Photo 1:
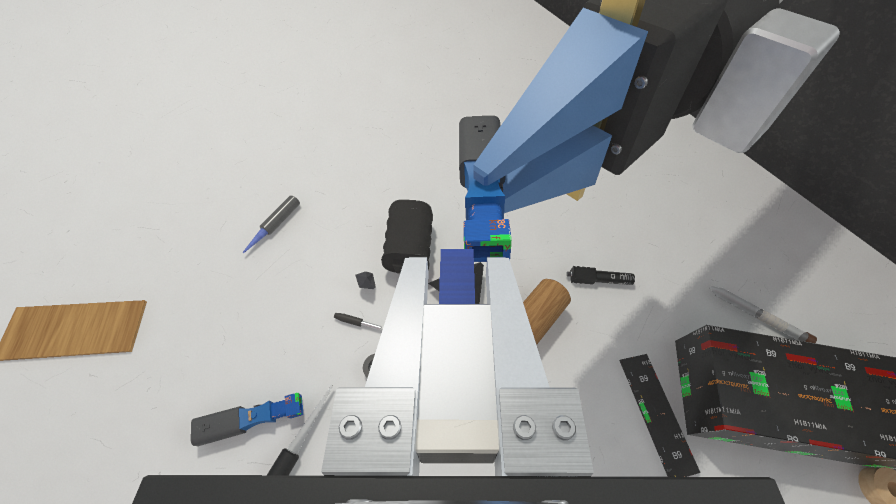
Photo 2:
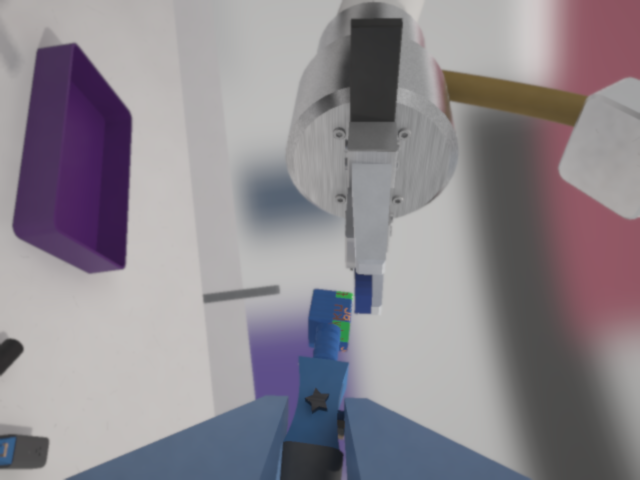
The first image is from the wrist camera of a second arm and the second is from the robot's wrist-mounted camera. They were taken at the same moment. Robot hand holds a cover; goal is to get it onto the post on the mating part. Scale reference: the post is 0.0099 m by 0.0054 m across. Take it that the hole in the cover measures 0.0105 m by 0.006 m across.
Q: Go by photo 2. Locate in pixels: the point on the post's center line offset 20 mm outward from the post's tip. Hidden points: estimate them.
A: (361, 364)
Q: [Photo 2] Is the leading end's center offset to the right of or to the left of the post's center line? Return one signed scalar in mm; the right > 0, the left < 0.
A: -9.0
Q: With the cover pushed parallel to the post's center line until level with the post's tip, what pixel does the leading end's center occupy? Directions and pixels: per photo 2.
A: (334, 284)
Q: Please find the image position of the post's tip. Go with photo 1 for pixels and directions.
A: (457, 254)
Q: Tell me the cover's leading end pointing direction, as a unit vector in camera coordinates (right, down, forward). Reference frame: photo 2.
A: [0.14, -0.73, 0.67]
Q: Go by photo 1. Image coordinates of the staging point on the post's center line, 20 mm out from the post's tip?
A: (457, 207)
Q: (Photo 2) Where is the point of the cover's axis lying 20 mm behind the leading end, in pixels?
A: (323, 370)
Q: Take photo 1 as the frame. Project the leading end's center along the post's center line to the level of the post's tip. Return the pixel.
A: (488, 270)
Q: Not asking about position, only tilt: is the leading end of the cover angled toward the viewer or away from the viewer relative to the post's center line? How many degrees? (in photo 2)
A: 0.0°
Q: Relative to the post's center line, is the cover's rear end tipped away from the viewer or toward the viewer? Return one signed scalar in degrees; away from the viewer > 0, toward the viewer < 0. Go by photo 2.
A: 0.0
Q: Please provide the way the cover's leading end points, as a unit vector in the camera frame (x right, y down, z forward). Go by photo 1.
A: [-0.01, 0.77, -0.64]
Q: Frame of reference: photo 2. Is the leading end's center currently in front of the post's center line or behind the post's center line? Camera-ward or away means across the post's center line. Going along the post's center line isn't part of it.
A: in front
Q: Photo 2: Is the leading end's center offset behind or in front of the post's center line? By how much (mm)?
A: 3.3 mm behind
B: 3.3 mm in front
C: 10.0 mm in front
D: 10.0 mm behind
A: C
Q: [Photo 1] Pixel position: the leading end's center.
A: (487, 251)
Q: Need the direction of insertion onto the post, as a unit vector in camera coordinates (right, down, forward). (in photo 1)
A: [0.00, 0.80, -0.60]
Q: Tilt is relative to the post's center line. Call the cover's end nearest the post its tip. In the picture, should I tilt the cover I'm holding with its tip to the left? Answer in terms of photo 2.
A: Yes
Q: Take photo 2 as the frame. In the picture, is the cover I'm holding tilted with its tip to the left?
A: No
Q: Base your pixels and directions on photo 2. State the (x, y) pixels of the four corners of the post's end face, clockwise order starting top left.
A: (354, 295), (372, 296), (371, 314), (354, 313)
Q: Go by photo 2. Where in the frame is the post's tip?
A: (363, 305)
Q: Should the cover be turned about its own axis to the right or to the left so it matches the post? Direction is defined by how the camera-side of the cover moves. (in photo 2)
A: left
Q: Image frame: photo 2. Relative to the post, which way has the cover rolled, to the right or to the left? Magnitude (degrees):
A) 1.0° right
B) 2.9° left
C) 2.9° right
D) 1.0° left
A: C
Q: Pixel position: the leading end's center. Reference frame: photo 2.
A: (332, 305)
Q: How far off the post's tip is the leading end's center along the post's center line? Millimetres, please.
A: 7.8 mm
